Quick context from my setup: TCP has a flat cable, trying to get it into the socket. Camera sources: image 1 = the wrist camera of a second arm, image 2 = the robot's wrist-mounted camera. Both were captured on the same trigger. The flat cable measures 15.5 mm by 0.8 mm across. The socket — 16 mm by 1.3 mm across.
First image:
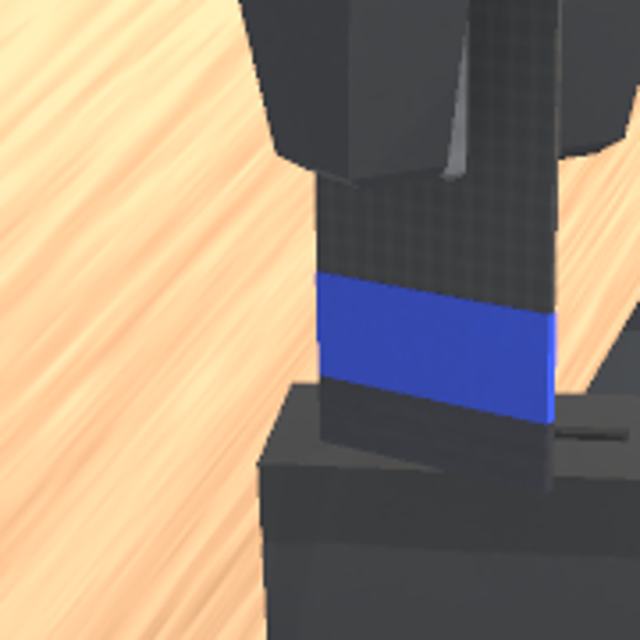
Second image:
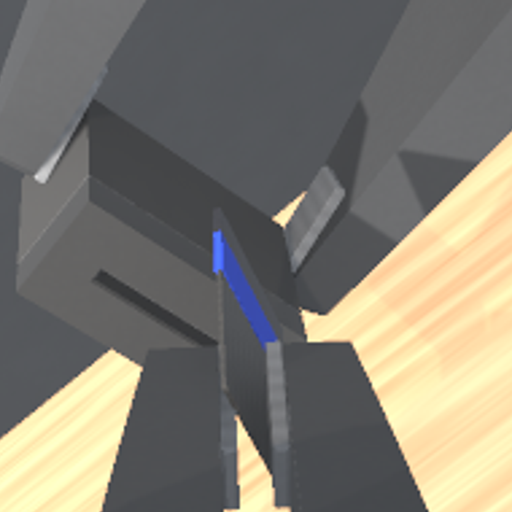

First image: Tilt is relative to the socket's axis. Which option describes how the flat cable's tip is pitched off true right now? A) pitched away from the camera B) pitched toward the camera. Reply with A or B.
B
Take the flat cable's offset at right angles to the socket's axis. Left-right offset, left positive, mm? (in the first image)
4 mm
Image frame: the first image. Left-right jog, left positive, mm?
-4 mm
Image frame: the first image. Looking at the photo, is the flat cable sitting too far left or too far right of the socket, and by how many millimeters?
Too far left, 4 mm
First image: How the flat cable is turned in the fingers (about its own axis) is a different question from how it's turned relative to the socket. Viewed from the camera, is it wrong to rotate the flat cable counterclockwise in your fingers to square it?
Yes
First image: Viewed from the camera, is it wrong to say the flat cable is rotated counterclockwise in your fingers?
No
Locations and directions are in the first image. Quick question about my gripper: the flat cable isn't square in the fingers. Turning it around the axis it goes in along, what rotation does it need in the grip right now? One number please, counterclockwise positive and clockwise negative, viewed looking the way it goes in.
-21°
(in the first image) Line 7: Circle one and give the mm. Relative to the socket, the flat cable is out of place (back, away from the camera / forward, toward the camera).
Forward, toward the camera, 10 mm
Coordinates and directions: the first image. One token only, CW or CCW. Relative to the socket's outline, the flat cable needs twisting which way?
CCW
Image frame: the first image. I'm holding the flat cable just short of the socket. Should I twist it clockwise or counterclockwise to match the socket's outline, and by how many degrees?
Counterclockwise, 28 degrees.
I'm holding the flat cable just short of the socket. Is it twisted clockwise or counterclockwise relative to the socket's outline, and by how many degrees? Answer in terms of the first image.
Clockwise, 28 degrees.
